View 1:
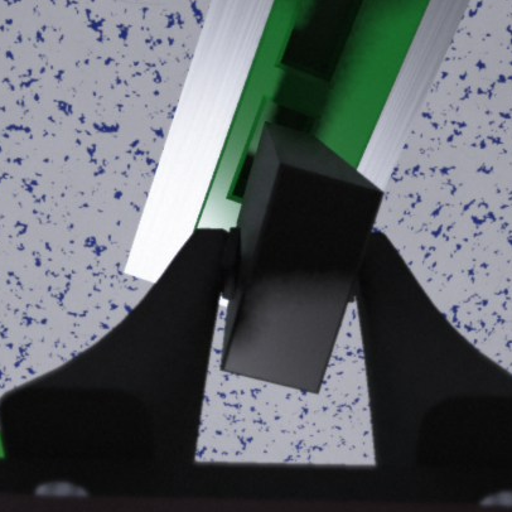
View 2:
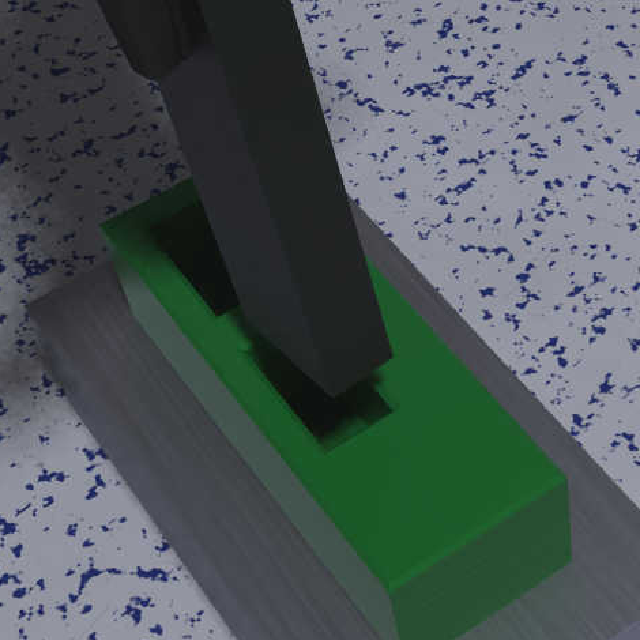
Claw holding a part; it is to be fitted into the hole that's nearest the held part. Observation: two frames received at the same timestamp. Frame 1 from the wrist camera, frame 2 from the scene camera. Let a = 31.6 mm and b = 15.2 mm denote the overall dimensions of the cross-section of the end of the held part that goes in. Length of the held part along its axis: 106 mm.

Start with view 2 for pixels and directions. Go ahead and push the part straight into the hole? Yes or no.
No. Swing the part's back end 3° to the right and 7° nearer to the camera, pivoting on its tip. Roll it 4° clockwise, as seen from its back end. Move the part 2.4 mm to the left and 1.8 mm further from the camera. Then guide it straight in.
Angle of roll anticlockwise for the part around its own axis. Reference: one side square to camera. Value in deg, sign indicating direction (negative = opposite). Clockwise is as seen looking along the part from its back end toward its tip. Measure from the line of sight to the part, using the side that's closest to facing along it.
22
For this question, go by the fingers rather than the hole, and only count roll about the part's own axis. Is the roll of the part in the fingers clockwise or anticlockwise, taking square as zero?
Clockwise
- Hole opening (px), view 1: [272, 158]
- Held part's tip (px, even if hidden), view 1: [274, 178]
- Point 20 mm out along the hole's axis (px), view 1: [272, 174]
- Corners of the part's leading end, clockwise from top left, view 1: [266, 123], [311, 136], [282, 232], [238, 220]
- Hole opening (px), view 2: [316, 376]
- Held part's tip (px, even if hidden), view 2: [319, 340]
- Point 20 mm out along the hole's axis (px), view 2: [301, 317]
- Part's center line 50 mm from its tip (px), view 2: [256, 152]
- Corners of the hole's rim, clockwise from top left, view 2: [243, 346], [309, 309], [392, 406], [324, 447]
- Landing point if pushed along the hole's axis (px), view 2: [329, 380]
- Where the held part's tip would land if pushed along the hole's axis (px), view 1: [274, 167]
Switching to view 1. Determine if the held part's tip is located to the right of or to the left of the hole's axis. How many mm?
Right, 0.5 mm
